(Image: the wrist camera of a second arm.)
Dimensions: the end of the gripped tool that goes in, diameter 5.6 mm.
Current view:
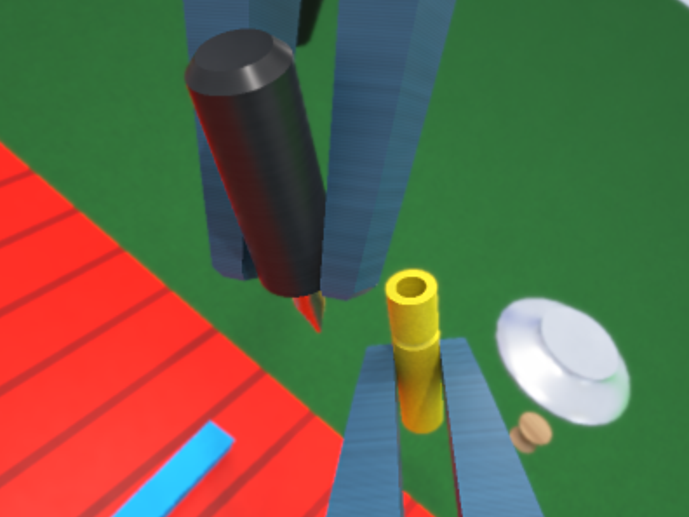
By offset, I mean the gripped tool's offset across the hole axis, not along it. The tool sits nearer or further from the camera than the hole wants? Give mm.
Nearer, 9.8 mm.
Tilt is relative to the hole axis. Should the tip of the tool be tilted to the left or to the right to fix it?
The tip should be tilted to the left.
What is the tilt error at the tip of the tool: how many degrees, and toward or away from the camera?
3° away from the camera
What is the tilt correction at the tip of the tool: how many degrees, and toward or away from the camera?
3° toward the camera
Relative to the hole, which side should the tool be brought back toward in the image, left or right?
Right
